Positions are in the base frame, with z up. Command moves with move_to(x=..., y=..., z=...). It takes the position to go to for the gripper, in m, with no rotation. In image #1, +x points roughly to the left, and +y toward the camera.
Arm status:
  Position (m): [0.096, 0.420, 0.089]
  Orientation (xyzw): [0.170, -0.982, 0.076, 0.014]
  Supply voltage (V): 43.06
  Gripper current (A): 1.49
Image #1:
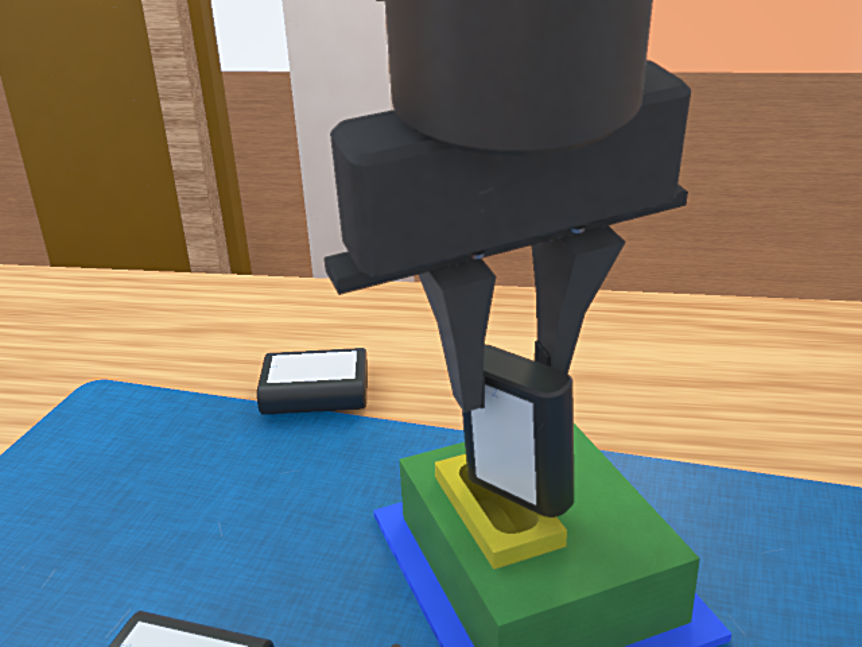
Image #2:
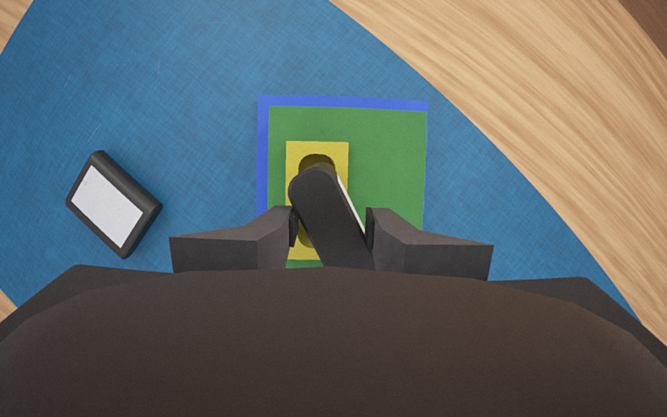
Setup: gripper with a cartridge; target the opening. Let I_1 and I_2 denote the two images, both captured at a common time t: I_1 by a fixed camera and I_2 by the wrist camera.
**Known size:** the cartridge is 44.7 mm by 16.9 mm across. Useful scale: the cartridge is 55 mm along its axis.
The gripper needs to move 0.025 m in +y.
move_to(x=0.096, y=0.445, z=0.089)
